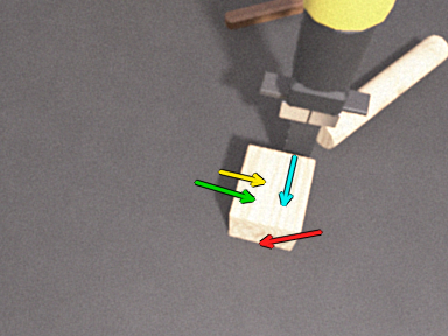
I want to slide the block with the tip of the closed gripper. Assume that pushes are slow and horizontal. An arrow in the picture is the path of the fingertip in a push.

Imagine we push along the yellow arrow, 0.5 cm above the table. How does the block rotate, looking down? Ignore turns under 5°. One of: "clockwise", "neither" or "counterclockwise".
clockwise

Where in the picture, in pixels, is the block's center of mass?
(270, 199)

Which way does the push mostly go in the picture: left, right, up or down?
right

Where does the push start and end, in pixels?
From (220, 172) to (262, 182)
